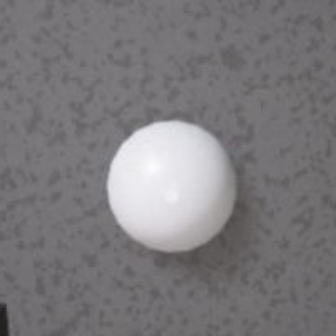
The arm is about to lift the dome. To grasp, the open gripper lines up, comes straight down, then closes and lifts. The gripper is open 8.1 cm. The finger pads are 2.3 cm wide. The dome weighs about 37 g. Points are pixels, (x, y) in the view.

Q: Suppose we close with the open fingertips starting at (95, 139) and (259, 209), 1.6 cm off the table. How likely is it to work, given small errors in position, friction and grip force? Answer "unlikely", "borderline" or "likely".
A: borderline
